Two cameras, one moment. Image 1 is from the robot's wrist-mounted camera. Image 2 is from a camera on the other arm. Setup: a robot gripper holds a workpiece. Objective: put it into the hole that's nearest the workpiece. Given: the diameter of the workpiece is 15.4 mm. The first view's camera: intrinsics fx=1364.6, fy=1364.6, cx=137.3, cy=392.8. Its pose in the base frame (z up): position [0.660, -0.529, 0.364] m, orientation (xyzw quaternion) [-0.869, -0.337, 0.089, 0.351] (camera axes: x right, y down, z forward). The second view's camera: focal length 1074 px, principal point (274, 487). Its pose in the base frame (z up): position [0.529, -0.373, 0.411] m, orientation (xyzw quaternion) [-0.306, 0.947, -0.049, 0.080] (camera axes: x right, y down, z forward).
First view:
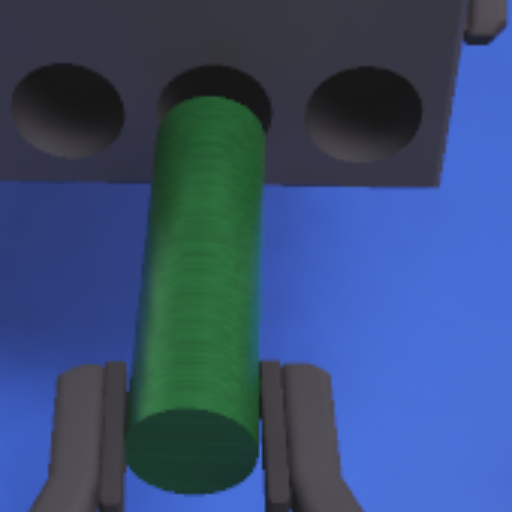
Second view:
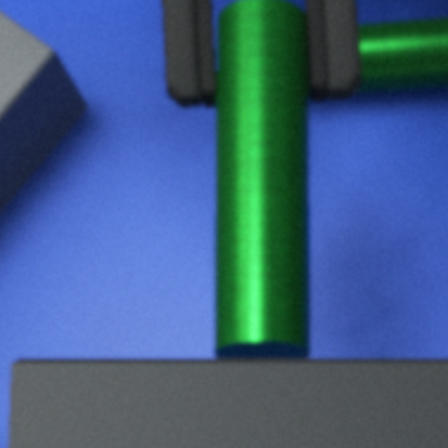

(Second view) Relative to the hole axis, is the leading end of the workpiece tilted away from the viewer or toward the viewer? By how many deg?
0.0 deg
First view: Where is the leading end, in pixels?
(210, 141)
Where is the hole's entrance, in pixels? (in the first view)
(214, 113)
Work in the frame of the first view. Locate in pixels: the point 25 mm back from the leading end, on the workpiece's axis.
(202, 260)
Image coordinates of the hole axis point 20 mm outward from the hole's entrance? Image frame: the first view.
(208, 203)
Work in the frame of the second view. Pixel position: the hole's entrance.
(260, 395)
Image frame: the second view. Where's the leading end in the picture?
(262, 354)
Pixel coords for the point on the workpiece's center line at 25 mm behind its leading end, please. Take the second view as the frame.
(262, 206)
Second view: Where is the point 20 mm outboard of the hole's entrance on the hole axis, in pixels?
(260, 274)
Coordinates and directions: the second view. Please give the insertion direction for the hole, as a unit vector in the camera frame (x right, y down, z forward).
[0.00, 0.99, -0.15]
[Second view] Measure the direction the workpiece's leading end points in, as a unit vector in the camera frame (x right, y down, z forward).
[0.00, 0.99, -0.15]
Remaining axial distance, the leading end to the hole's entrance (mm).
6.6 mm
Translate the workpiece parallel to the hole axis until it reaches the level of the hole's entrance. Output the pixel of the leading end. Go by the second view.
(262, 394)
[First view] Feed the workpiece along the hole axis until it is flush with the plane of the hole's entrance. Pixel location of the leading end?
(212, 113)
